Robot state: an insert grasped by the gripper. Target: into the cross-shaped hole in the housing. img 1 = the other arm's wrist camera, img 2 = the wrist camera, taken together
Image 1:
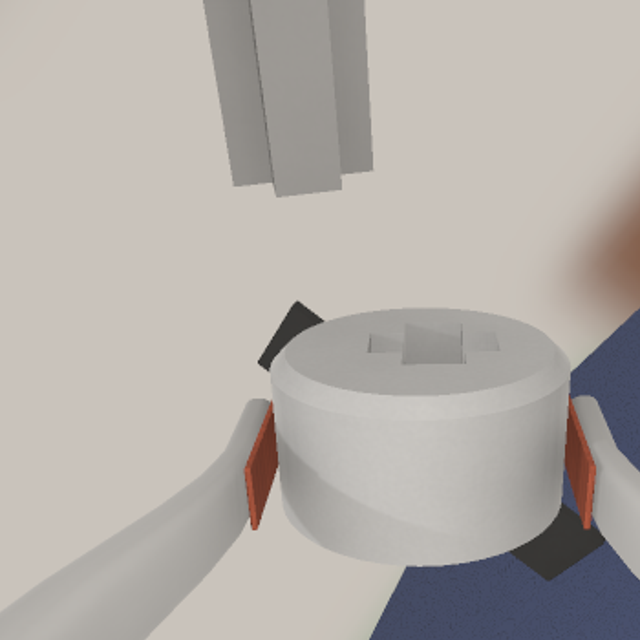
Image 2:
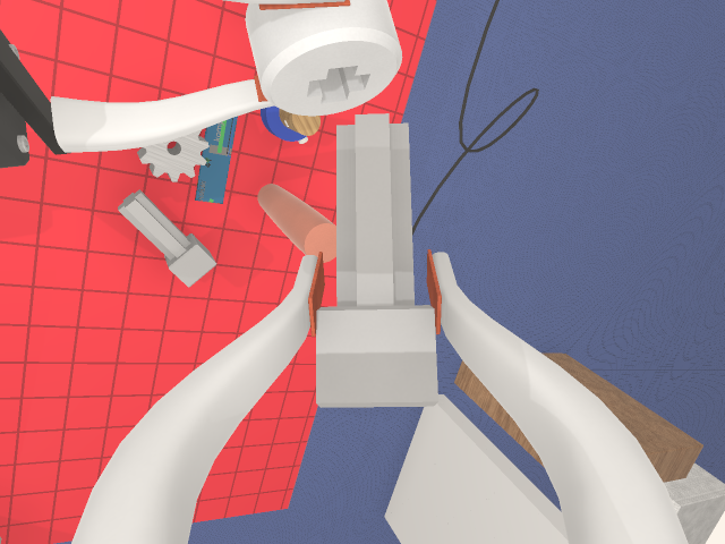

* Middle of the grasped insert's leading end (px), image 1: (300, 167)
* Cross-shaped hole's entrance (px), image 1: (433, 342)
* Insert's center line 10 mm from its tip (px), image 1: (292, 92)
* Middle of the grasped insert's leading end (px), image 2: (372, 132)
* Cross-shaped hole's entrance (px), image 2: (338, 85)
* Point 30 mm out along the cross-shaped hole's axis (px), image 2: (361, 173)
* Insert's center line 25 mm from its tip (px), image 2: (374, 219)
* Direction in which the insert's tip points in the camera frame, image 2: [-0.01, -0.98, 0.22]
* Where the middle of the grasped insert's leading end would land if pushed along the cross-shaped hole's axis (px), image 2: (349, 49)
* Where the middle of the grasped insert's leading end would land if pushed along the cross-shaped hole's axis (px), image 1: (312, 342)
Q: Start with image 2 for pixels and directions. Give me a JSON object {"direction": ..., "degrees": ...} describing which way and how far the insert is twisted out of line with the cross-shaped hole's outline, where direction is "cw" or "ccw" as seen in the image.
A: {"direction": "ccw", "degrees": 14}
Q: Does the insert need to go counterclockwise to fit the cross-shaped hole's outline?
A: No
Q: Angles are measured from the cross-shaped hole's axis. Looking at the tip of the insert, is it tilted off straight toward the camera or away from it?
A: Away
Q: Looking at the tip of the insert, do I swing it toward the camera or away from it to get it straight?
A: Toward
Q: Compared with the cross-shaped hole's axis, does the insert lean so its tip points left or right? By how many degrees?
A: 13° right
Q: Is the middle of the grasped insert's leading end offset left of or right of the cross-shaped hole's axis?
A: Right
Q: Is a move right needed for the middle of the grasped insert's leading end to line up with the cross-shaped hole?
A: No
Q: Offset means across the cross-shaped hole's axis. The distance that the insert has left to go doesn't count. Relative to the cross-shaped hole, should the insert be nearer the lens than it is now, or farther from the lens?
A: Farther
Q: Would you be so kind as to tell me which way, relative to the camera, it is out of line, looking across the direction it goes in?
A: Toward the camera
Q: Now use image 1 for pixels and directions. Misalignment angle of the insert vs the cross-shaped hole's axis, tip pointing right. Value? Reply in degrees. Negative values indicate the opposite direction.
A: 1
